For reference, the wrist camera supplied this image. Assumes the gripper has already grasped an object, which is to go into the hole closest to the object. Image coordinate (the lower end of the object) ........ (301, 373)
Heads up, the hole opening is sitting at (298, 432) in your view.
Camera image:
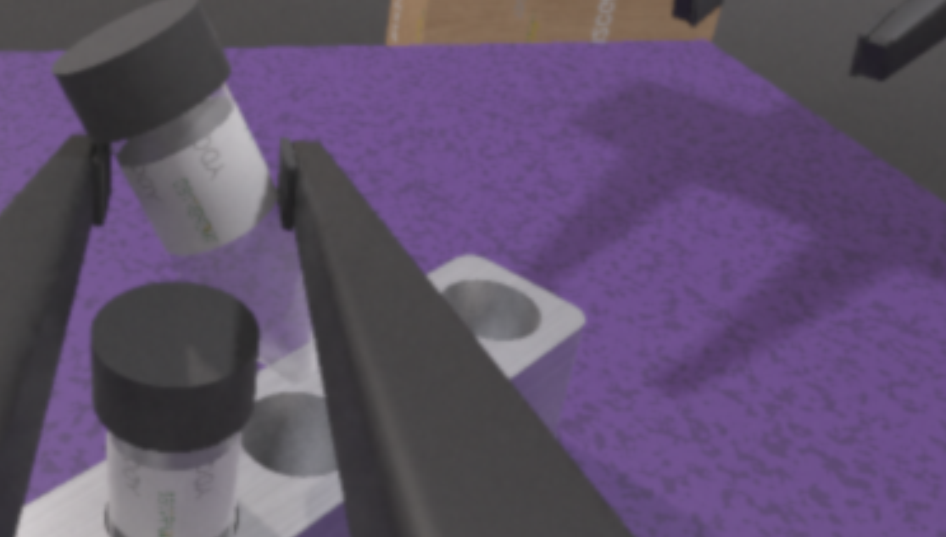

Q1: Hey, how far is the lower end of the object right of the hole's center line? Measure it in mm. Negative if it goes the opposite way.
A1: -0.5

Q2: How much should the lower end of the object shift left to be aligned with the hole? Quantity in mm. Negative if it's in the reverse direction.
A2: -0.5

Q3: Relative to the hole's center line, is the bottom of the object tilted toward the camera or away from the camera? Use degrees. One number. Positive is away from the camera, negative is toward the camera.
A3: -2

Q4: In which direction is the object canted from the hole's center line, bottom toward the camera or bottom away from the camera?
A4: toward

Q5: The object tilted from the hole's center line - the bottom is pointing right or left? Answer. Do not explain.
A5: right

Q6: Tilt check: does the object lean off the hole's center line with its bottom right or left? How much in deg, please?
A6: right, 28 degrees

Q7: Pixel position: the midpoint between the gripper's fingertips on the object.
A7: (195, 165)

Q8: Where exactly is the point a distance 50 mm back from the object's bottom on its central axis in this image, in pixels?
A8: (190, 160)

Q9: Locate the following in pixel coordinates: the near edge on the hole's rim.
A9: (293, 477)

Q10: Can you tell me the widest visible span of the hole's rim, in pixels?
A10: 122 px

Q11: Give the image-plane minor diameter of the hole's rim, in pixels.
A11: 85 px

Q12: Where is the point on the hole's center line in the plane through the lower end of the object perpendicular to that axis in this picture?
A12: (303, 374)

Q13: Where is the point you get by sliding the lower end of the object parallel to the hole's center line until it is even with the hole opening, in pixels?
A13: (295, 431)

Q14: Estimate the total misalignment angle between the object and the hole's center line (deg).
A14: 28 degrees
